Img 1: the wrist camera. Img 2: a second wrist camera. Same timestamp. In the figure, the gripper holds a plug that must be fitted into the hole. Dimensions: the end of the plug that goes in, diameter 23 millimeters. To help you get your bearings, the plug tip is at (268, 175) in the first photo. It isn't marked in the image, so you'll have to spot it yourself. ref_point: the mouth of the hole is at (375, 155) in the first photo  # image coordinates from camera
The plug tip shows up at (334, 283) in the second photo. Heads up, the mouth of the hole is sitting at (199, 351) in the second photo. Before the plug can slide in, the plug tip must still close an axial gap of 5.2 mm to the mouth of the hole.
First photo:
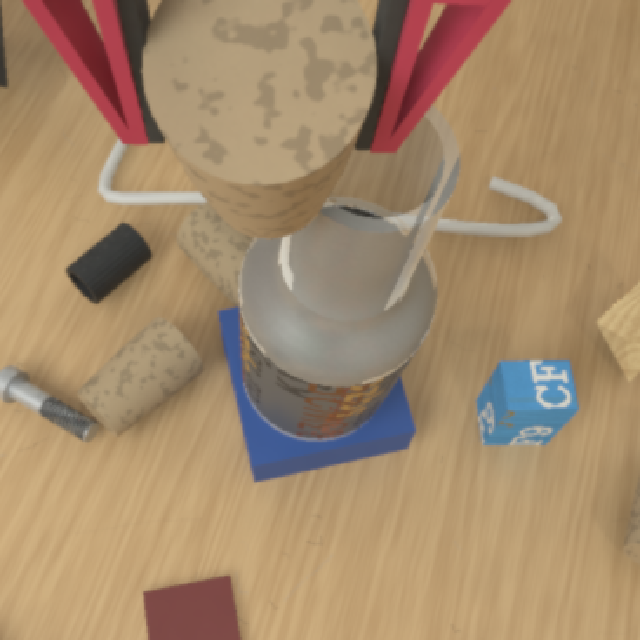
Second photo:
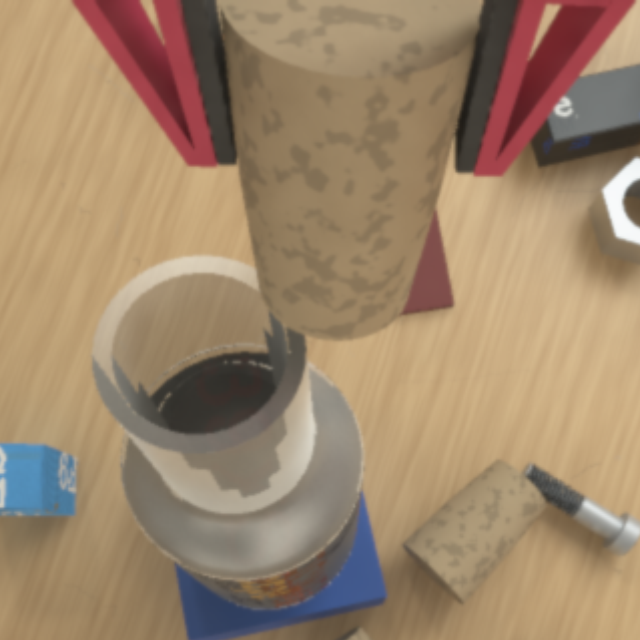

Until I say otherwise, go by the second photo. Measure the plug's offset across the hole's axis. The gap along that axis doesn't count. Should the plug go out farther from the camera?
No
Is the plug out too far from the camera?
Yes
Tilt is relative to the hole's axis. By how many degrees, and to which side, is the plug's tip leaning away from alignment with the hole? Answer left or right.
5.8 degrees, left
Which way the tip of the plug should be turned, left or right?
It should be turned to the right.
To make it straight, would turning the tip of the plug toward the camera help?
No
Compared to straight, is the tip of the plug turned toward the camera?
Yes
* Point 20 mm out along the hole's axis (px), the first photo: (399, 67)
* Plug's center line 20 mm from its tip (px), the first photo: (264, 126)
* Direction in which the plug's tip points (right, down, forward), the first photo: [0.01, -0.04, 1.00]
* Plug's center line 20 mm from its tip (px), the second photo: (342, 152)
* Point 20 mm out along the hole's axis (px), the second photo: (170, 278)
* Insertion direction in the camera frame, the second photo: [-0.04, 0.25, 0.97]
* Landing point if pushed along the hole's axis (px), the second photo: (334, 301)
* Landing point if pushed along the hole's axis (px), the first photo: (267, 193)
